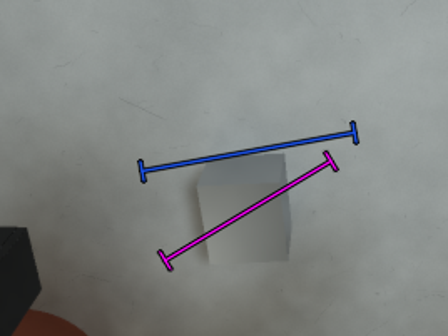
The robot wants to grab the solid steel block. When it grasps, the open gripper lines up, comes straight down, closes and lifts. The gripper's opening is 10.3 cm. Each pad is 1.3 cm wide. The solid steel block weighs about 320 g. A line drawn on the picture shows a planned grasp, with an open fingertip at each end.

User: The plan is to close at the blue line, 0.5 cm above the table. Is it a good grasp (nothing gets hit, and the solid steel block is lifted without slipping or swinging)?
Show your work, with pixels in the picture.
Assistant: Open fingertips: (142, 171) and (354, 132)
Way in: clear.
The fingers overlap it by 2.2 cm from their tips.
They meet a corner or a slope.
That's too steep for friction to hold.
Answer: No.
